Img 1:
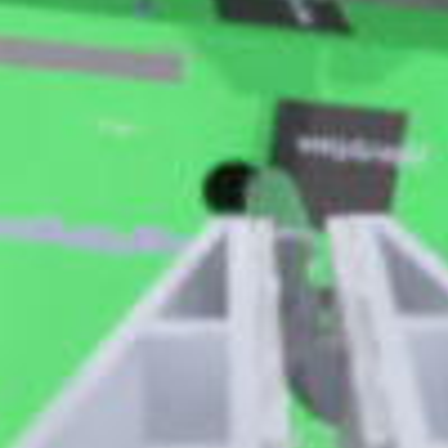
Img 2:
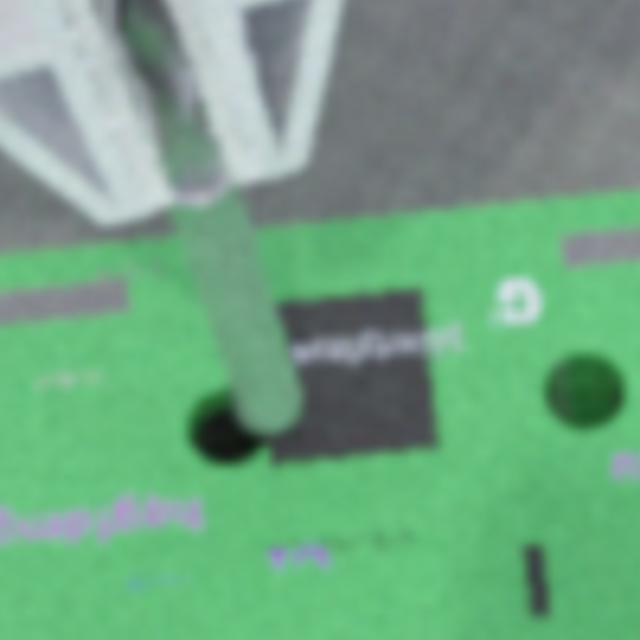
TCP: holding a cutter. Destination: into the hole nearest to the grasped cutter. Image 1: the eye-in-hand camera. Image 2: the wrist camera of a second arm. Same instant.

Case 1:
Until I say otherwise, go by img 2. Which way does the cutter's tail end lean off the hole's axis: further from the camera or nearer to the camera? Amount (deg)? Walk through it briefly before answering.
If it were straight, the cutter would be seen about 28° from end-on
It's seen about 38° from end-on
Its tail end leans 38 - 28 = 10° further from the camera, so its leading end points nearer to the camera
Answer: 10 degrees further

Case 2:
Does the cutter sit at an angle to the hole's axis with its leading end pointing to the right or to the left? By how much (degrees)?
3 degrees right
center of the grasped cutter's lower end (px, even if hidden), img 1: (270, 192)
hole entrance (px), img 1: (233, 190)
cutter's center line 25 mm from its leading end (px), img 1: (288, 255)
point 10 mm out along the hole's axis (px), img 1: (242, 231)
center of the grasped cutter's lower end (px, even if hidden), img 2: (270, 409)
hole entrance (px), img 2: (227, 427)
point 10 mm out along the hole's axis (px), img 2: (210, 363)
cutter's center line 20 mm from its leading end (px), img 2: (214, 229)
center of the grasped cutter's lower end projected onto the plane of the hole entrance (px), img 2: (272, 415)
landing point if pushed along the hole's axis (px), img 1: (269, 188)

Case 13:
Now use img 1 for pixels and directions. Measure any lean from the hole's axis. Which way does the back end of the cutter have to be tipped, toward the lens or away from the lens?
Away from the lens

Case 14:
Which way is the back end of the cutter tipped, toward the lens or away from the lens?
Toward the lens
